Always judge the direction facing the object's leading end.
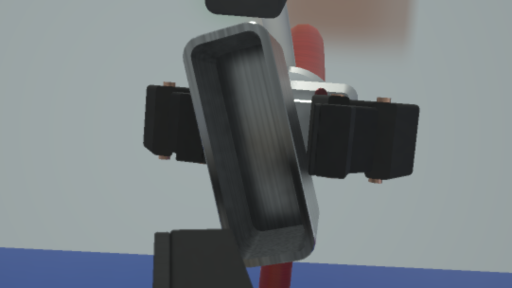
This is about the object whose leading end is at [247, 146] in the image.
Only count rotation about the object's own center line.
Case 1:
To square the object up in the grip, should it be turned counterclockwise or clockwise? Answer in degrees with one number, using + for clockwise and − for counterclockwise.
17.7
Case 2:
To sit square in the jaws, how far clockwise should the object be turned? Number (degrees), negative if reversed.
17.7
